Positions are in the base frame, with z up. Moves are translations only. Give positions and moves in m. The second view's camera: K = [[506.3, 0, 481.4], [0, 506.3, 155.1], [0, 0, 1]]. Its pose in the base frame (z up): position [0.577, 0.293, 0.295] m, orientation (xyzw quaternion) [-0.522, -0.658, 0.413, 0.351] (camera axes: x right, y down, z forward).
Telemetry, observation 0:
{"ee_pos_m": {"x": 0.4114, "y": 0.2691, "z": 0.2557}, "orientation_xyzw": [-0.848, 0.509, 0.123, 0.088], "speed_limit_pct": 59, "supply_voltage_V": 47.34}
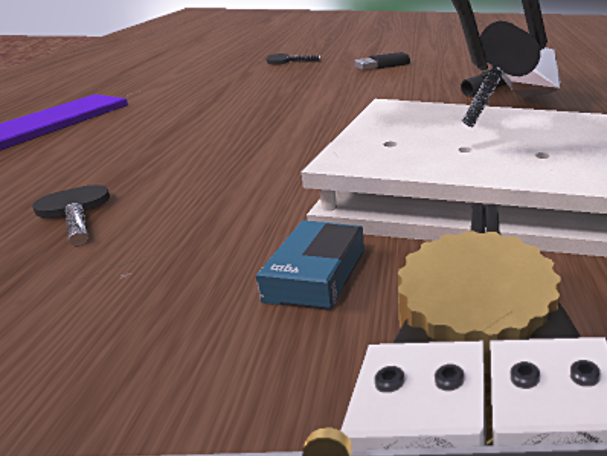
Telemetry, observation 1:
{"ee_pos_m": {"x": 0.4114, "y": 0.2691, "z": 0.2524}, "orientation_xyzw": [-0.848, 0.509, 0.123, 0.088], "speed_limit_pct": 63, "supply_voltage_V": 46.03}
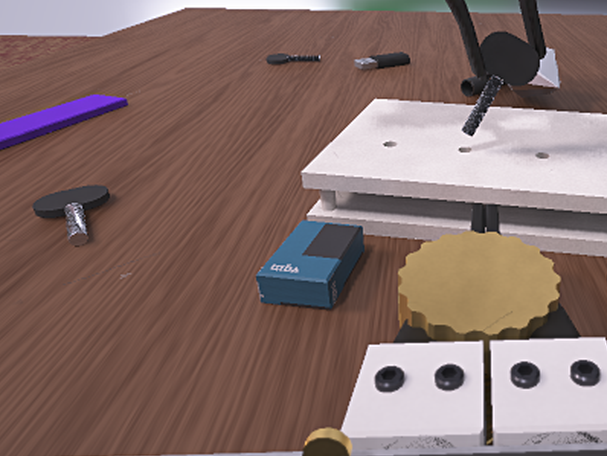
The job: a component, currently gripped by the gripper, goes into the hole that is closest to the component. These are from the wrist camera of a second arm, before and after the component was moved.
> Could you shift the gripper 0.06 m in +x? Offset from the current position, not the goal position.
{"x": 0.0600, "y": 0.0000, "z": 0.0000}
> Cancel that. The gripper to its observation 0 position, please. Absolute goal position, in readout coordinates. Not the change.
{"x": 0.4114, "y": 0.2691, "z": 0.2557}
